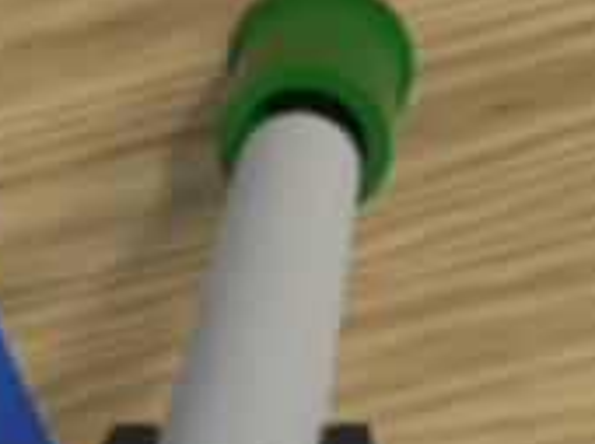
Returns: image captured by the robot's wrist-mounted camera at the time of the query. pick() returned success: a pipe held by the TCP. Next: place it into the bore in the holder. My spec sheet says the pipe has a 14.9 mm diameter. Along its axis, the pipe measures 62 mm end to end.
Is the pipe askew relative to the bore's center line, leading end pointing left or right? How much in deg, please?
0°
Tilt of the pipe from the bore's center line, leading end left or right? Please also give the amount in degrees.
0°
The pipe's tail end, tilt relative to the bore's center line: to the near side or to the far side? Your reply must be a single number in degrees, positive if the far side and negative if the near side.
0
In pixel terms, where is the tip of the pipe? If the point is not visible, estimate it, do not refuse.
[299, 167]
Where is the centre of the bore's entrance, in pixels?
[303, 145]
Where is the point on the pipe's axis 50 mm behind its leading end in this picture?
[243, 433]
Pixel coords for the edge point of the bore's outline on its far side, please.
[291, 200]
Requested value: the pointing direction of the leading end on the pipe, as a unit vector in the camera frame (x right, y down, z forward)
[0.01, -0.32, 0.95]
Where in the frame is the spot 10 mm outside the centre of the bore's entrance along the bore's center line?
[294, 185]
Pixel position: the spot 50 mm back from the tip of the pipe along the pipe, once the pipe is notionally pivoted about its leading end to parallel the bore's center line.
[242, 433]
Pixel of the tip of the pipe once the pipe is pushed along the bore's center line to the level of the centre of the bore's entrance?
[305, 141]
